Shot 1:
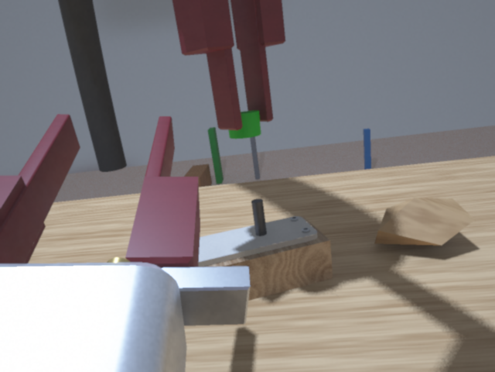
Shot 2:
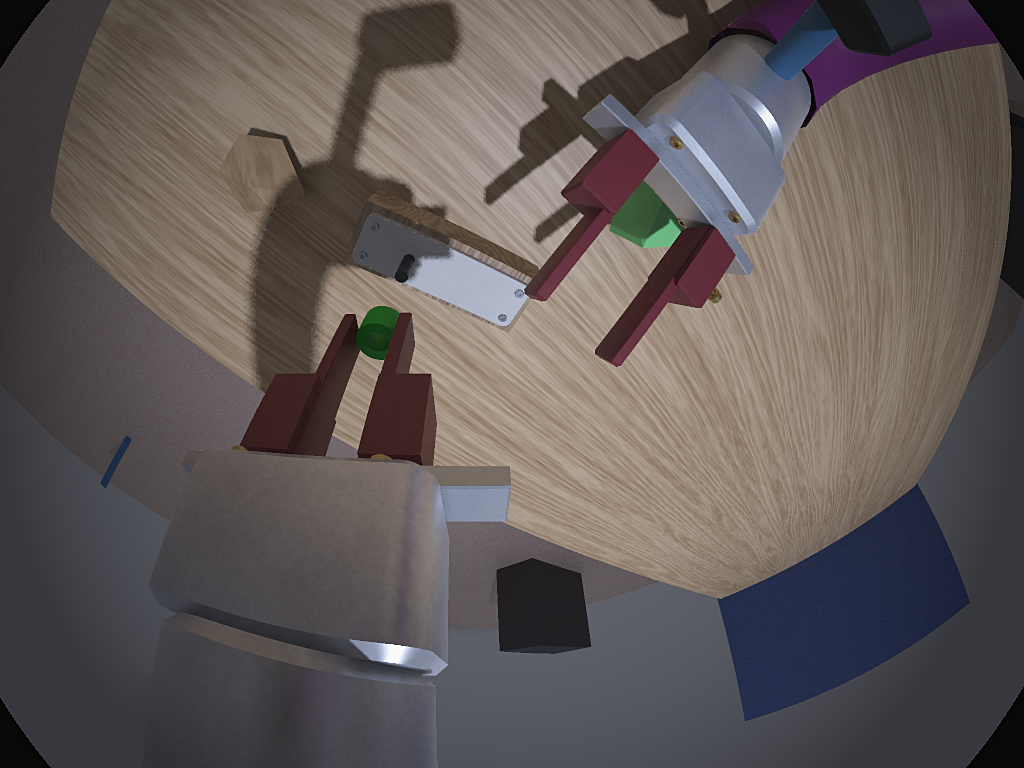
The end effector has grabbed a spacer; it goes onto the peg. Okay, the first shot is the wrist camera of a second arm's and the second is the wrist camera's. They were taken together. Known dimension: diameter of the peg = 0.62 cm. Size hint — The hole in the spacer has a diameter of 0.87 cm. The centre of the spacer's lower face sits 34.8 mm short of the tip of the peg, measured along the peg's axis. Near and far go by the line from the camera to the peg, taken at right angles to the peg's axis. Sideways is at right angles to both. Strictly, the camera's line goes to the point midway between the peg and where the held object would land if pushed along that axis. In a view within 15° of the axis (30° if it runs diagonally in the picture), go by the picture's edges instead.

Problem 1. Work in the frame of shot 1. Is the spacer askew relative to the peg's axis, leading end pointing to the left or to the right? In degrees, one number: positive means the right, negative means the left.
-1

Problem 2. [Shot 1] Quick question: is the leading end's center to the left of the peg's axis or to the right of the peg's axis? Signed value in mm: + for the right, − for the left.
-1.7

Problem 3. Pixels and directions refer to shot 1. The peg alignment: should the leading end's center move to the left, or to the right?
Right

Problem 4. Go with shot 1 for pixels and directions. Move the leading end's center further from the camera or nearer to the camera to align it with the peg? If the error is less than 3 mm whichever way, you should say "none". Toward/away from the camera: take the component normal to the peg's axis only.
none

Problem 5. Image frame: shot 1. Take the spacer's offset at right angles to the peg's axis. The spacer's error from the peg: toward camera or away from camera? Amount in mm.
Away from camera, 1.9 mm.

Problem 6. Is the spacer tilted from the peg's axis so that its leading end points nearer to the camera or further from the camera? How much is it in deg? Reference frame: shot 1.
Nearer, 2°

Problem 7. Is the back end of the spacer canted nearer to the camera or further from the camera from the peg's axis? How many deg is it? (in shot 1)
Further, 2°

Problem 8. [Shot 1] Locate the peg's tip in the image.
[257, 200]

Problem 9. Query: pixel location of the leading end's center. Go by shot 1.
[245, 136]

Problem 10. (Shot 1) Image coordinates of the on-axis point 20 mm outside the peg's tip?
[252, 164]

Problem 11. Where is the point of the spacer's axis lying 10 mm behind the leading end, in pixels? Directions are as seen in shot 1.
[243, 116]

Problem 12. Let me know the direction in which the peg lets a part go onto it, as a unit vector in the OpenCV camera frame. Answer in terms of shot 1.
[0.13, 0.95, 0.30]

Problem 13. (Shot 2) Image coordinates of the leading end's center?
[385, 323]

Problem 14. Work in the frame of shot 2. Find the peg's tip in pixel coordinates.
[401, 276]

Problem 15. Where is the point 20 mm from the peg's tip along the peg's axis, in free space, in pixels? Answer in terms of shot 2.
[392, 298]

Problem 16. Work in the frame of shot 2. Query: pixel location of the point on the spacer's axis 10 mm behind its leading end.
[378, 339]

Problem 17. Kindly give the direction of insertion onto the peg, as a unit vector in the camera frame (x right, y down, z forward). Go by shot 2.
[-0.05, -0.68, 0.74]

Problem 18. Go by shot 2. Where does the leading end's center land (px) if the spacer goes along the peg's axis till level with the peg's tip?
[401, 281]

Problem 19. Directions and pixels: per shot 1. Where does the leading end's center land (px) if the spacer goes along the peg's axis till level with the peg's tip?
[253, 199]
